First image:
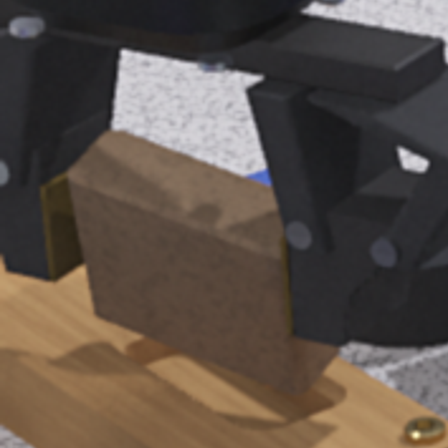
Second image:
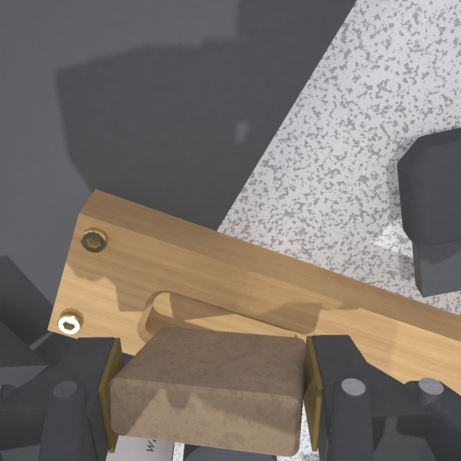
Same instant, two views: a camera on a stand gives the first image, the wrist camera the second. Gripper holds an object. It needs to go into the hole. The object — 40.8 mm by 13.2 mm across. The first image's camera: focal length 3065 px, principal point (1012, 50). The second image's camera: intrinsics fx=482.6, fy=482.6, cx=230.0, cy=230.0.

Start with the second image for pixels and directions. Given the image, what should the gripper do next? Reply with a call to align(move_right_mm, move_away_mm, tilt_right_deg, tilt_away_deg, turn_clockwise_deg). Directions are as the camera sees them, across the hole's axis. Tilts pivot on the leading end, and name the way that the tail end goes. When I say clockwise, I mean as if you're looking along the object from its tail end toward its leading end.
align(-2.3, -1.0, 11, 18, 22)
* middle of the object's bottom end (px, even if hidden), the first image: (217, 332)
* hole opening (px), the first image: (226, 366)
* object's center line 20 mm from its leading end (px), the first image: (204, 249)
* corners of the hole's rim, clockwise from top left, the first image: (114, 336), (196, 308), (343, 396), (259, 429)
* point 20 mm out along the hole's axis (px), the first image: (218, 256)
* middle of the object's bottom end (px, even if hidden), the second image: (230, 353)
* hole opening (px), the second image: (222, 338)
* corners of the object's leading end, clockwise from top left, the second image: (162, 328), (303, 340), (301, 380), (162, 366)
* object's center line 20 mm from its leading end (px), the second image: (214, 387)
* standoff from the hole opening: 5 mm
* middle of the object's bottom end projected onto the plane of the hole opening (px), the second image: (230, 341)
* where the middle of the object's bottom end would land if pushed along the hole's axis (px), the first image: (219, 360)
